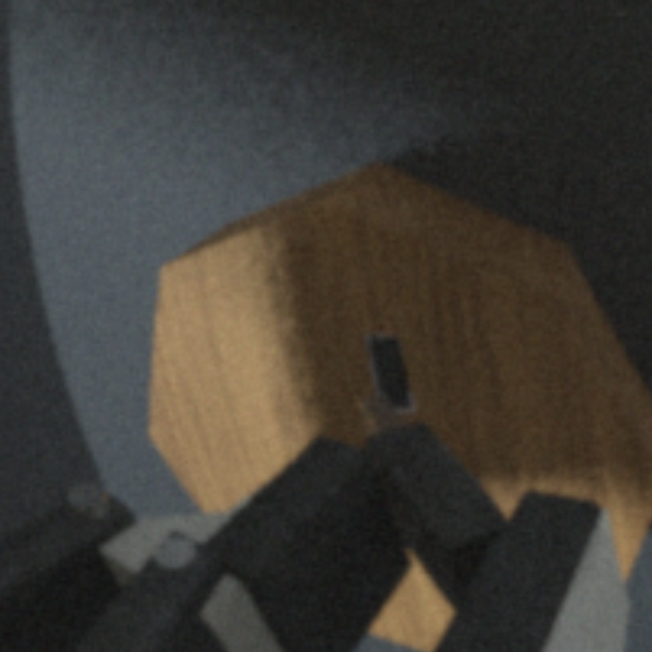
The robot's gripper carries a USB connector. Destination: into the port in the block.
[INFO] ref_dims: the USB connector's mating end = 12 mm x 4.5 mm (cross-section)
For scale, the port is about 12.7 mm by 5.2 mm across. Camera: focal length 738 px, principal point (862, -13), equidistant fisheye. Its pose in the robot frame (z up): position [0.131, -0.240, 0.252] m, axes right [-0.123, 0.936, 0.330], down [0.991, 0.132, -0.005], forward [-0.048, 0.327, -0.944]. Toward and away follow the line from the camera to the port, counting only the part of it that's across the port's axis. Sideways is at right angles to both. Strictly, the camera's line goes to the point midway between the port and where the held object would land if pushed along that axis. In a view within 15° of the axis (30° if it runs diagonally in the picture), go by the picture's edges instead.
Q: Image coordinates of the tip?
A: (380, 433)

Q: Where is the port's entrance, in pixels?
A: (389, 374)

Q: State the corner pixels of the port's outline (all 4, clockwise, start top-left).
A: (366, 335), (398, 337), (413, 410), (382, 408)

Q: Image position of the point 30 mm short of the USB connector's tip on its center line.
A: (461, 542)

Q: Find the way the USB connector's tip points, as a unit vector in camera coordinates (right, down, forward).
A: [-0.79, 0.07, 0.62]

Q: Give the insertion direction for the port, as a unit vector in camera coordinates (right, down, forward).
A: [-0.33, 0.01, 0.94]

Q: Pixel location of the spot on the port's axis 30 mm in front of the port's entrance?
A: (334, 490)

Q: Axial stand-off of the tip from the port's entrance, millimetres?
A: 9 mm

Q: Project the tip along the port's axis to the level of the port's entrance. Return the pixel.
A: (394, 401)

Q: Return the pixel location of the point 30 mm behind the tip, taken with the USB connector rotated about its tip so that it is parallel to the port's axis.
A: (324, 570)

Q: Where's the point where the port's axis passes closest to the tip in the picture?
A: (374, 404)

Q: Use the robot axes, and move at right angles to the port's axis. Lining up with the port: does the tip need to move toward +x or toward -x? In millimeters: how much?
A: -x, 5 mm

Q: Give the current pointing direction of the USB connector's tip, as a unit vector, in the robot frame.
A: [0.13, -0.53, -0.84]

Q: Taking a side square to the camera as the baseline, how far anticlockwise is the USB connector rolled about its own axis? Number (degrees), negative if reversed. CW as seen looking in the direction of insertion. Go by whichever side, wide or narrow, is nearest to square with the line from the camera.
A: -18.3

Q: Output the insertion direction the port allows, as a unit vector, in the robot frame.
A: [0.00, 0.00, -1.00]

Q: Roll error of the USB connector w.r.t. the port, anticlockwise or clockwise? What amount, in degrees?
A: anticlockwise, 1.1°

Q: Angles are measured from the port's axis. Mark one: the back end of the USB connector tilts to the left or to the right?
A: right

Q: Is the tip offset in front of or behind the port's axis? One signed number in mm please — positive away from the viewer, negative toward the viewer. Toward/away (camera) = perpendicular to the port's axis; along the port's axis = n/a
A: 4

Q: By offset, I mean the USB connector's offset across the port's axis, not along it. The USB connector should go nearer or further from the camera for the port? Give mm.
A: Nearer, 4 mm.

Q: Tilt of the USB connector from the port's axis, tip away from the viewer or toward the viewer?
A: away
